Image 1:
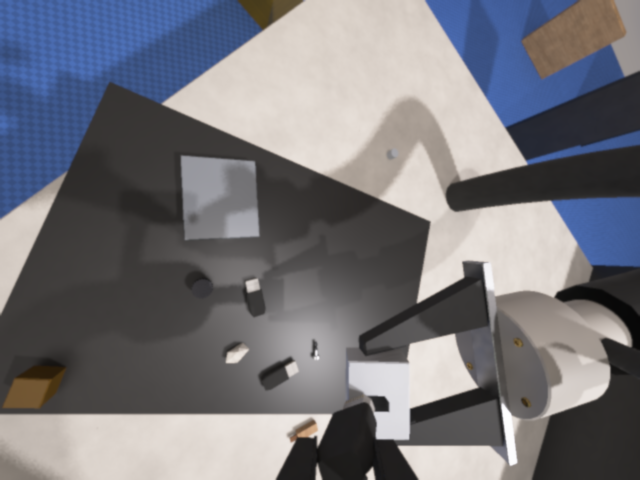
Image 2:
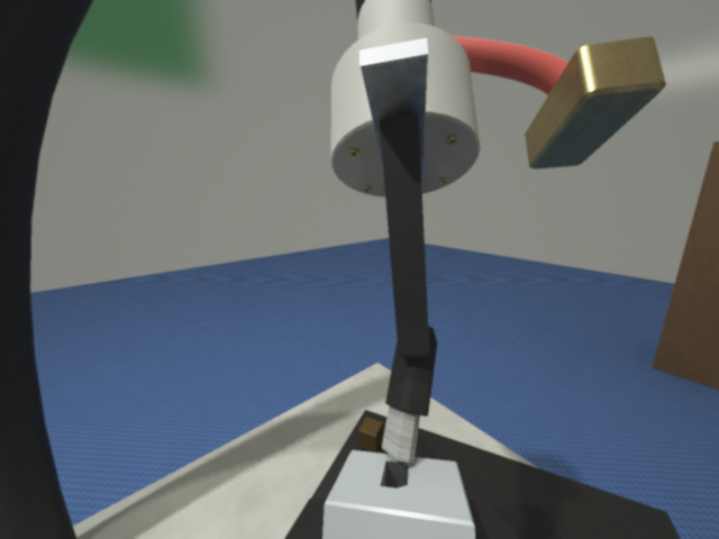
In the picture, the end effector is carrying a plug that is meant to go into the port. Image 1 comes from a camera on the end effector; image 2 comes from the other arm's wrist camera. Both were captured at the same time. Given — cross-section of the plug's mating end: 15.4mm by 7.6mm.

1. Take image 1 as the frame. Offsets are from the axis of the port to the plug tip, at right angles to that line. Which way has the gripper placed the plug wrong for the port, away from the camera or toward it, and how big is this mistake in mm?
Toward the camera, 2.2 mm.
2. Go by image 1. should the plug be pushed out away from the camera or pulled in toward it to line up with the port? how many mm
pushed out away from the camera, 2.2 mm
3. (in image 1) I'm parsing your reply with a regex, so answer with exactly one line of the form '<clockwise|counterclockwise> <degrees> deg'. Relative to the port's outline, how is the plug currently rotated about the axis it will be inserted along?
counterclockwise 25 deg
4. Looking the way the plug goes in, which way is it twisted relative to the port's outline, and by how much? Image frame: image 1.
Counterclockwise, 25°
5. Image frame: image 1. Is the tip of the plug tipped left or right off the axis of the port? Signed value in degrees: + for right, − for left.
11
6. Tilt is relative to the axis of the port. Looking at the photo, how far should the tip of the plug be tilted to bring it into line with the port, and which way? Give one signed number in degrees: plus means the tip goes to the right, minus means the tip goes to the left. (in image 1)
-11°
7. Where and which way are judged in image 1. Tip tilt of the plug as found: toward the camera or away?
As found, the tip is tilted 12° away from the camera.
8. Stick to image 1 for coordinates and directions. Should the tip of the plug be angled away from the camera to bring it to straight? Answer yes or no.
no
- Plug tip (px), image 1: (357, 405)
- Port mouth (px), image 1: (374, 403)
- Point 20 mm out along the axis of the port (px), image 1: (381, 433)
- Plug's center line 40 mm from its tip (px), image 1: (344, 455)
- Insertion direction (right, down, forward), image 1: [0.01, 0.04, 1.00]
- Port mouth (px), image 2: (395, 473)
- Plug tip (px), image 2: (398, 455)
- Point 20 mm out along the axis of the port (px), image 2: (396, 408)
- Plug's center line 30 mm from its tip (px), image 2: (411, 370)
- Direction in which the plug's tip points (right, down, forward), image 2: [-0.23, 0.89, -0.39]
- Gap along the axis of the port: 0.0018 m
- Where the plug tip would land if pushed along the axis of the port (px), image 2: (397, 461)
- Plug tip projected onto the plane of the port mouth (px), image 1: (357, 402)
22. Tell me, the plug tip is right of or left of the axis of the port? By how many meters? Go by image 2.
Right, 0.0008 m
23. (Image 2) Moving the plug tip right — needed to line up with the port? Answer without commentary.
No
